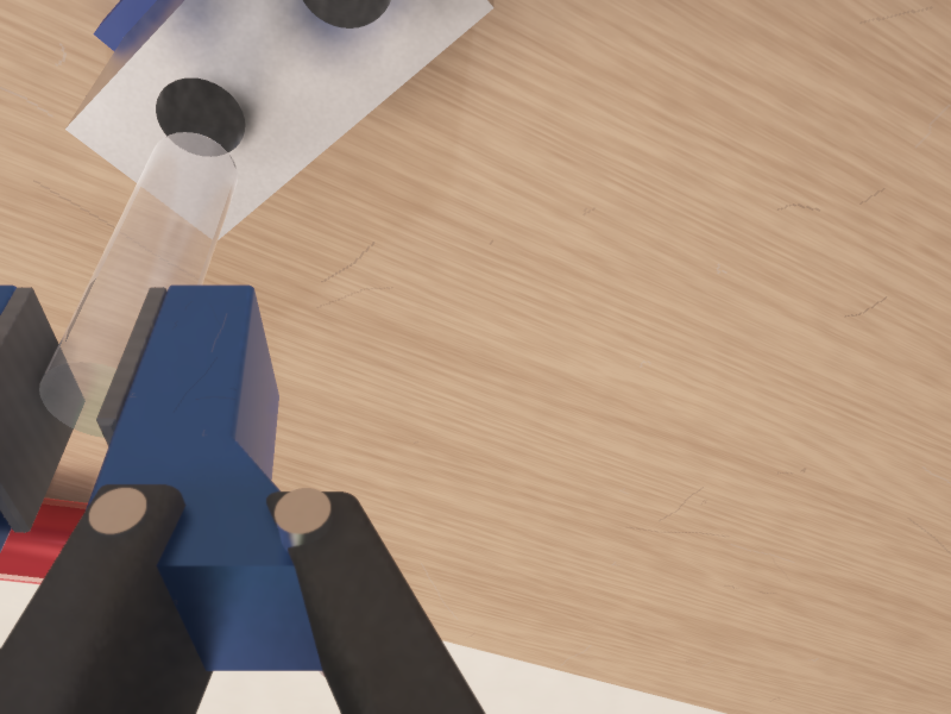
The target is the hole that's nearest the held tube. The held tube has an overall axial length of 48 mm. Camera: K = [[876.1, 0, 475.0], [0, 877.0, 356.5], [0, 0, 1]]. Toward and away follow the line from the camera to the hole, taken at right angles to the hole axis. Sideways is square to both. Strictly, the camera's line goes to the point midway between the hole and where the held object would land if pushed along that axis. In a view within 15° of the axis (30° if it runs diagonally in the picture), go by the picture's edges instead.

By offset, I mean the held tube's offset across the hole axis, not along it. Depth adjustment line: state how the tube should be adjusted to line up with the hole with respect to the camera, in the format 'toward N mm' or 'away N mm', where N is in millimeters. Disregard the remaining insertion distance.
toward 3.2 mm
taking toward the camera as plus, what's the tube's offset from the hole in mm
-3.2 mm
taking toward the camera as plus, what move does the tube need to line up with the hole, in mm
+3.2 mm
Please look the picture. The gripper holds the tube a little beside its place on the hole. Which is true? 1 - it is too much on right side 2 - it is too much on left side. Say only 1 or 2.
1
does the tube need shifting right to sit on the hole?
no
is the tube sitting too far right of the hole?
yes
